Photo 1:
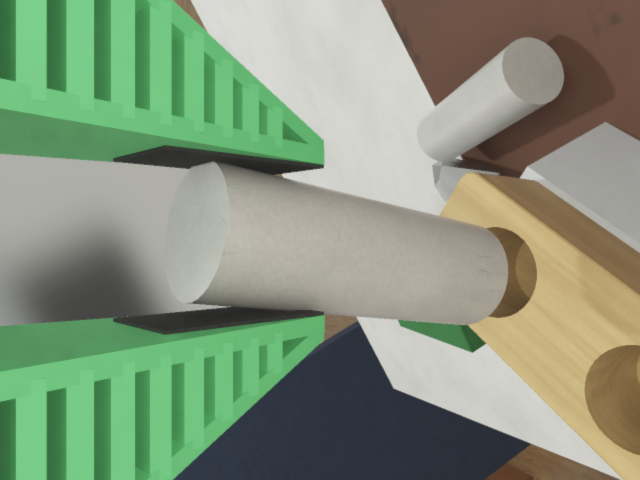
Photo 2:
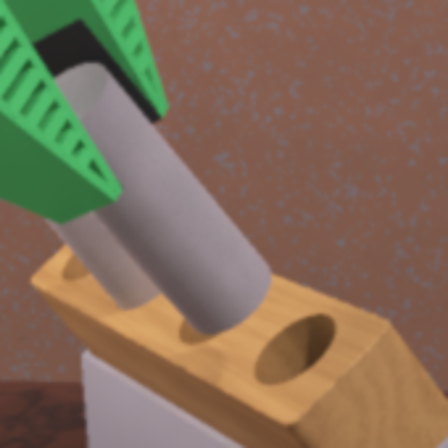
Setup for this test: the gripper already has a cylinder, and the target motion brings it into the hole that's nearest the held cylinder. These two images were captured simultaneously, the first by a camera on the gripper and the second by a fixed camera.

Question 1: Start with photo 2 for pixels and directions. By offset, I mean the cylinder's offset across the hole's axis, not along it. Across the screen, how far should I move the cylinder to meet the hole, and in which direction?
4.6 mm to the right
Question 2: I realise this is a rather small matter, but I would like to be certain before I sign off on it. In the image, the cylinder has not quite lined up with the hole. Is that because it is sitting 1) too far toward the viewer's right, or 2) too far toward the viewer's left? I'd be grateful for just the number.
2
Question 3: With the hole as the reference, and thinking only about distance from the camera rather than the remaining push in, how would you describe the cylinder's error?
Further from the camera than the target
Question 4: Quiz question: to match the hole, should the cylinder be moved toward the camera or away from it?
Toward it
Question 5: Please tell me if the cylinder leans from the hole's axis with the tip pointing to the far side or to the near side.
Far side
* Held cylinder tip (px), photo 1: (464, 274)
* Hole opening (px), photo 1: (494, 272)
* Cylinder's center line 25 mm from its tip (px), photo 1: (391, 262)
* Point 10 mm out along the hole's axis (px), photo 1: (473, 273)
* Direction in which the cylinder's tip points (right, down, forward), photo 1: [0.79, 0.14, 0.59]
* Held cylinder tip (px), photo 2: (229, 295)
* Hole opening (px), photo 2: (294, 349)
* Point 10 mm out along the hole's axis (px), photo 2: (273, 321)
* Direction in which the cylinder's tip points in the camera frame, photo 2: [0.53, 0.66, 0.53]
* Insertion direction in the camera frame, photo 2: [0.56, 0.73, 0.39]
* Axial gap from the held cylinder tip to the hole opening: 22.0 mm
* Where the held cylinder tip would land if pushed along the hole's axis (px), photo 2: (277, 355)
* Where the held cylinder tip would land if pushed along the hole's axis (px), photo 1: (512, 270)
